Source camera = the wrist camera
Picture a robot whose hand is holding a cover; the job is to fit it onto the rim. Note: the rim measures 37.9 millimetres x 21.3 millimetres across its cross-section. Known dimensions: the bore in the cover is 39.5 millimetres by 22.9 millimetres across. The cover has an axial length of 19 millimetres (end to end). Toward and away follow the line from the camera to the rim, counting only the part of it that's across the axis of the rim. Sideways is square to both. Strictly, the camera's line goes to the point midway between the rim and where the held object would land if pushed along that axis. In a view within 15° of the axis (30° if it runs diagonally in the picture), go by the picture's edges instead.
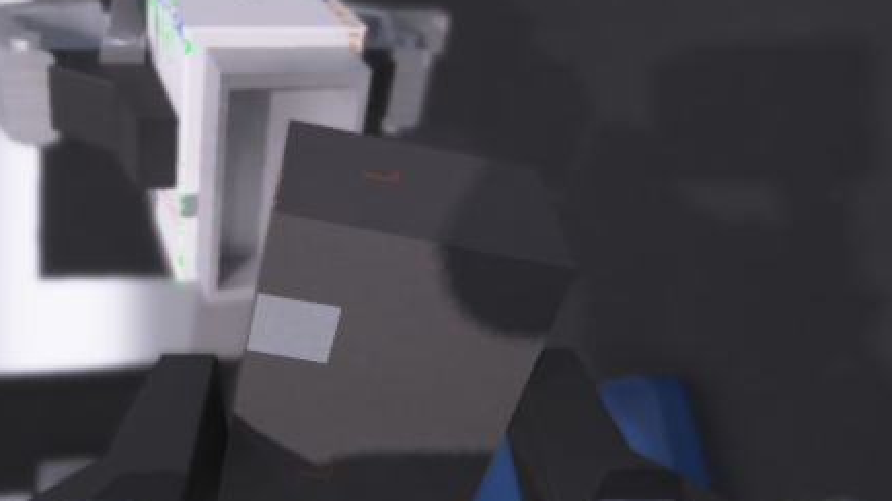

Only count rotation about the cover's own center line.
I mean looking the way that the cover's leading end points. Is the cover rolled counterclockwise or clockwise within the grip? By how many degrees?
14 degrees clockwise

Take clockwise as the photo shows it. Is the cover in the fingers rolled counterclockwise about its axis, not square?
No

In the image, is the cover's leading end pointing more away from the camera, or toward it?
Away
